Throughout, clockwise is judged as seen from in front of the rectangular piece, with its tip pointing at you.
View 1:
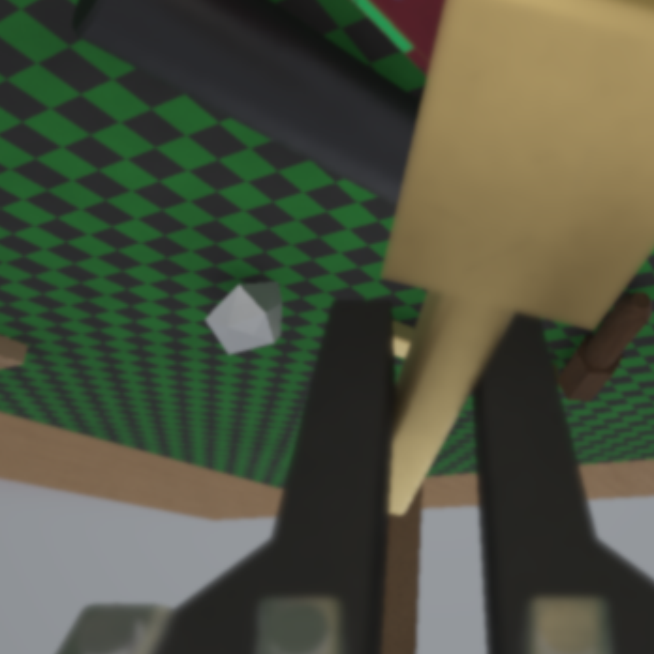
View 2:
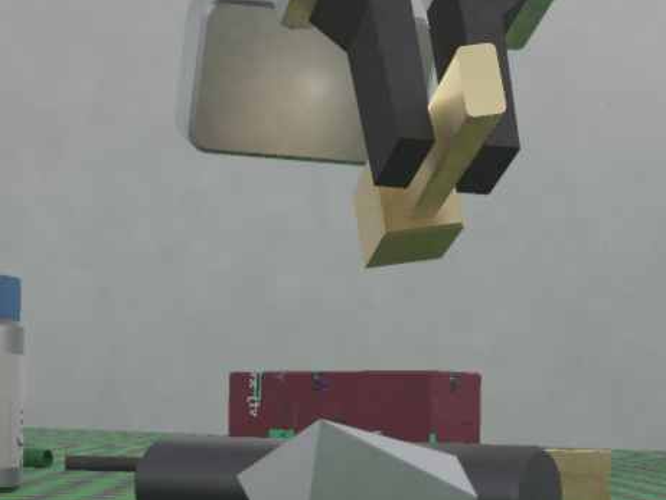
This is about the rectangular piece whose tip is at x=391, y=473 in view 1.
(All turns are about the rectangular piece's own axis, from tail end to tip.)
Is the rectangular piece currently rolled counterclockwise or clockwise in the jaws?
Counterclockwise
